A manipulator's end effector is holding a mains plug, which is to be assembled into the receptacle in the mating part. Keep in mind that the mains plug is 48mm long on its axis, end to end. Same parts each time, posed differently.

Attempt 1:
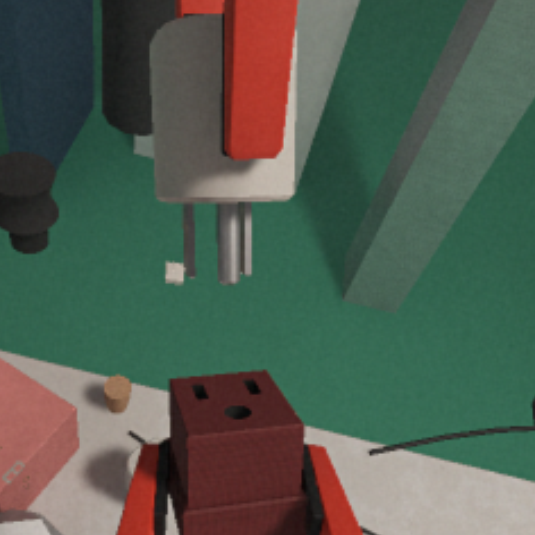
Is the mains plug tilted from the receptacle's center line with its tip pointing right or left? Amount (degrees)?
Right, 1.2°
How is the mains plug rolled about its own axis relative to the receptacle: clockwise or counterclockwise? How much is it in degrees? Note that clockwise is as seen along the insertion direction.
0.0°
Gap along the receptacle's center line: 27.1 mm

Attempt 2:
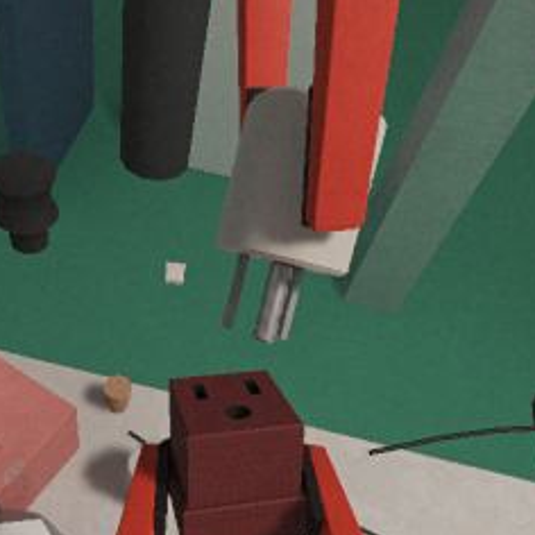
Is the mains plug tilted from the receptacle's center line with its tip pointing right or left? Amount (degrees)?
Left, 12.5°
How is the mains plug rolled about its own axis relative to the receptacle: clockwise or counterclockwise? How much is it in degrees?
Clockwise, 7.1°
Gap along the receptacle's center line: 15.0 mm

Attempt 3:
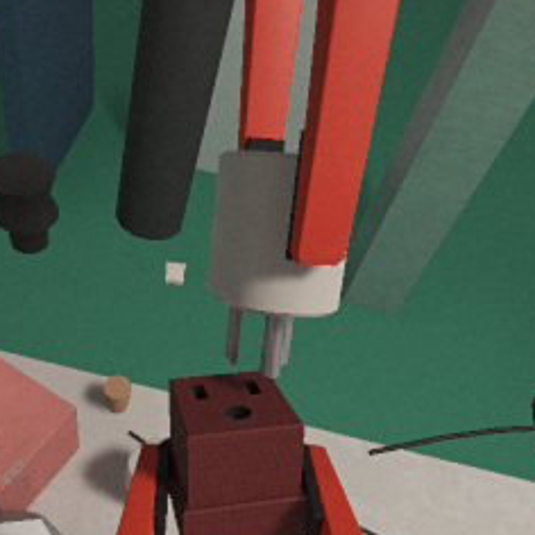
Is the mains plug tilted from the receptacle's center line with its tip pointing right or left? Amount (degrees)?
Left, 4.5°
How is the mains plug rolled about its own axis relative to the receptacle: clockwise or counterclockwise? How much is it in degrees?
0.0°
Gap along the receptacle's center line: 4.4 mm

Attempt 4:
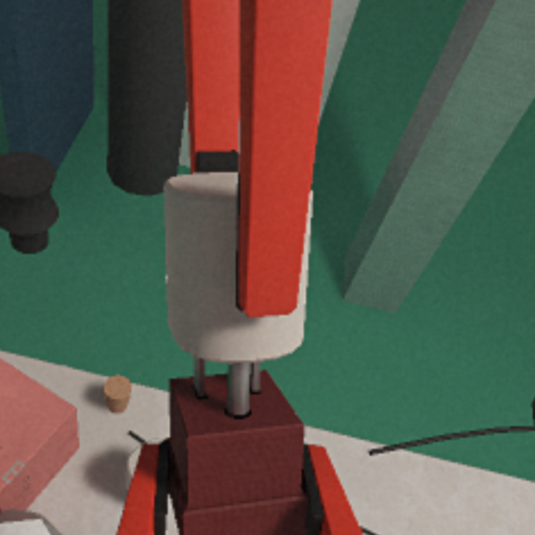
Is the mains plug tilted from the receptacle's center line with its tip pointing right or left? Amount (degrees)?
0.0°
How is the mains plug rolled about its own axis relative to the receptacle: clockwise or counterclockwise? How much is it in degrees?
0.0°
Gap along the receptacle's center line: 0.1 mm
